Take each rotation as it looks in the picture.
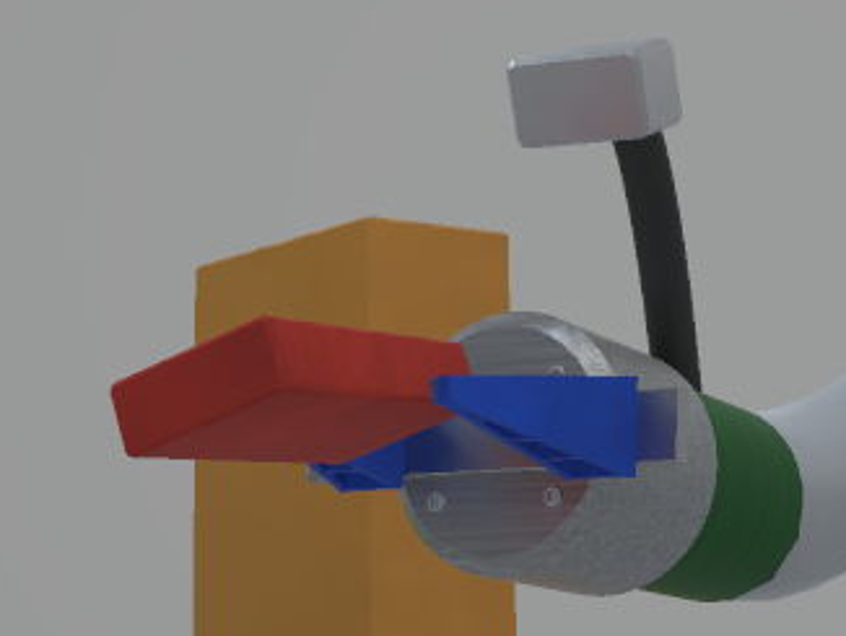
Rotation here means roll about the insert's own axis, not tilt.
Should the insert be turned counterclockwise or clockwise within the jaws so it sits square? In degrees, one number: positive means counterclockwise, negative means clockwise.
-17
